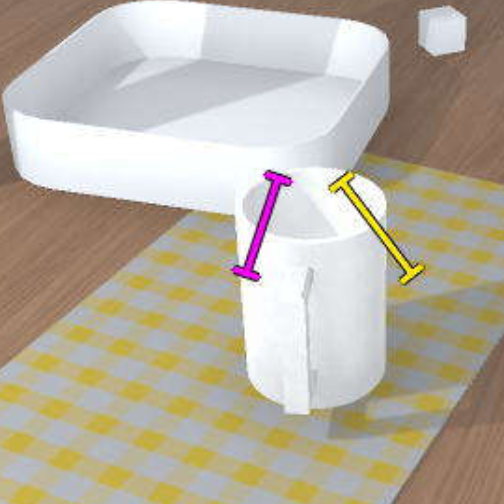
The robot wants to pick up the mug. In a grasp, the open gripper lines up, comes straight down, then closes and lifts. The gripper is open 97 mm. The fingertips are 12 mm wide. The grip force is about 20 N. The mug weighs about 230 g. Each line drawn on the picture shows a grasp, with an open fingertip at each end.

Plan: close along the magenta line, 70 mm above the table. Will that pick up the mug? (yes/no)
no
